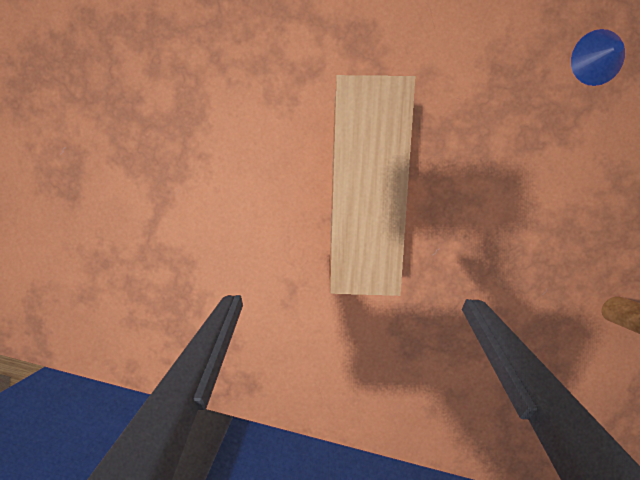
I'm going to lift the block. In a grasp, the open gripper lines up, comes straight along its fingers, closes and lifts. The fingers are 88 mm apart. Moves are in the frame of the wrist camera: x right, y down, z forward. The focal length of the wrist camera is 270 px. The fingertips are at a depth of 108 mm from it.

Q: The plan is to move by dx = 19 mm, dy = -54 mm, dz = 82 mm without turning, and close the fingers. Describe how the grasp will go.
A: It's held firmly, and lifts cleanly.

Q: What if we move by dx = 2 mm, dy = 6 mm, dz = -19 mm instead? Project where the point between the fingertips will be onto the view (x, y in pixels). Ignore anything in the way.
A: (365, 333)

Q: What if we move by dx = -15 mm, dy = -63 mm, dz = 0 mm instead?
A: (313, 144)

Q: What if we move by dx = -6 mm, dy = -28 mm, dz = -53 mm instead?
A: (351, 225)

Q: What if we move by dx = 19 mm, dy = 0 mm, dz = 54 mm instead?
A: (373, 281)

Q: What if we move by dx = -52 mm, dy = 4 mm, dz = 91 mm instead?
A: (267, 278)

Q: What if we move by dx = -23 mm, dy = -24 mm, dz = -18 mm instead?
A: (289, 241)

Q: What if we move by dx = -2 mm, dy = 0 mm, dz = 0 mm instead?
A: (346, 301)
